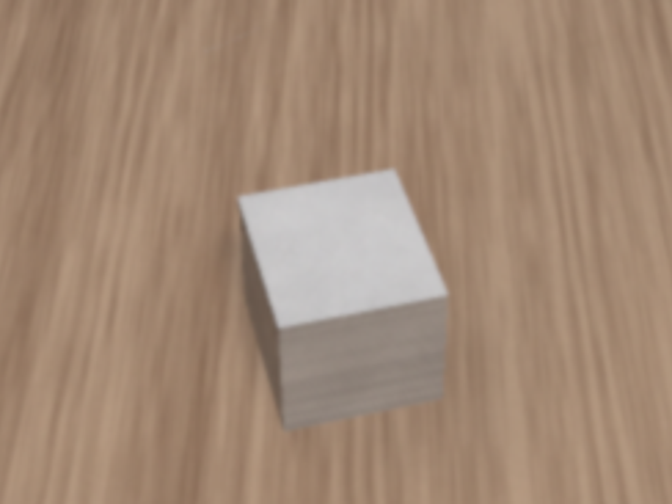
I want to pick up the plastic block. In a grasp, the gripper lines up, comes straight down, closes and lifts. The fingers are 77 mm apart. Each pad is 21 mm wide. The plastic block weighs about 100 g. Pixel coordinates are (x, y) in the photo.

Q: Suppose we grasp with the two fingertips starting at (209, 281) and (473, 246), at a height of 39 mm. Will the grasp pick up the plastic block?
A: Yes
